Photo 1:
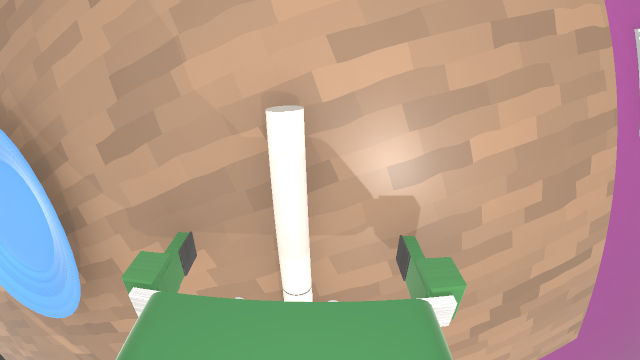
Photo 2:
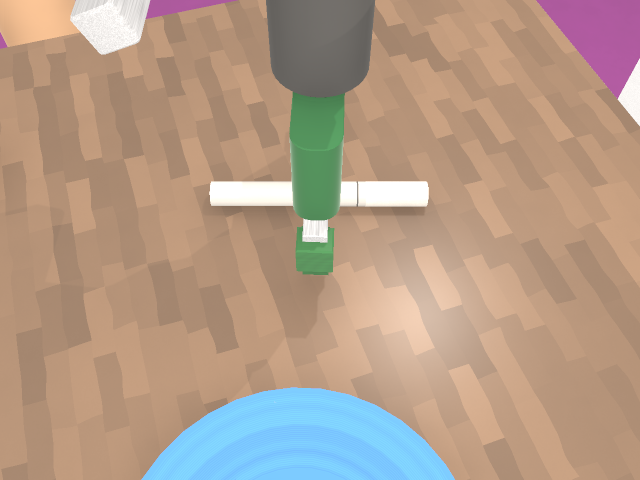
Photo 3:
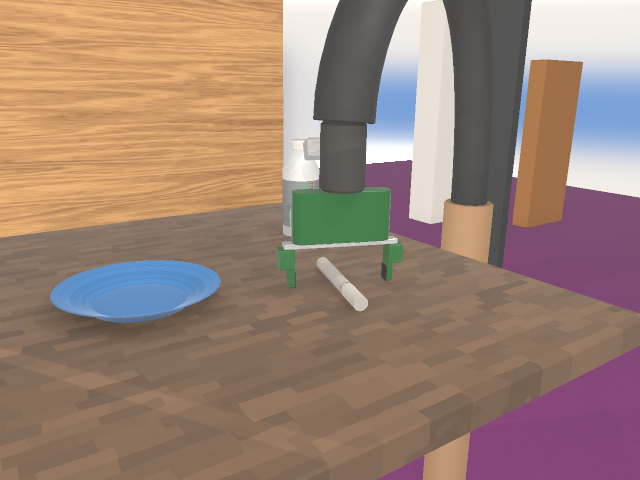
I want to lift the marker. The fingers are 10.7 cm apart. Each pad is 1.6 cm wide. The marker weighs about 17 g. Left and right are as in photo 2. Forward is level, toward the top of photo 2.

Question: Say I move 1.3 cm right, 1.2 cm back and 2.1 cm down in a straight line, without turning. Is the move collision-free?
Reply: No
